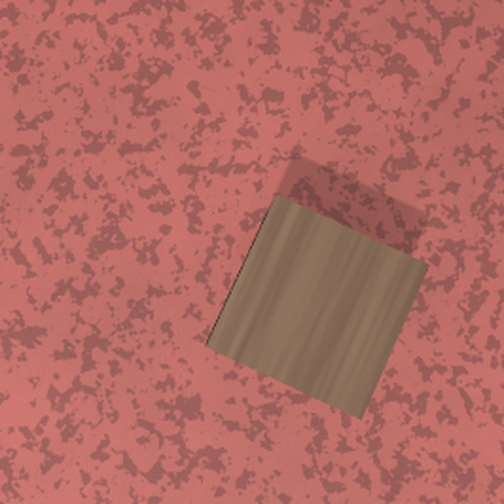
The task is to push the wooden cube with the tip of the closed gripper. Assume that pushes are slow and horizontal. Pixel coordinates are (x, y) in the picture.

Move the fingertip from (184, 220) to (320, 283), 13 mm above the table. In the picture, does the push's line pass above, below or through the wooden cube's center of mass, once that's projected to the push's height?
Above it

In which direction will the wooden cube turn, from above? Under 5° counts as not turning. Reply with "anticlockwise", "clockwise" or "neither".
clockwise
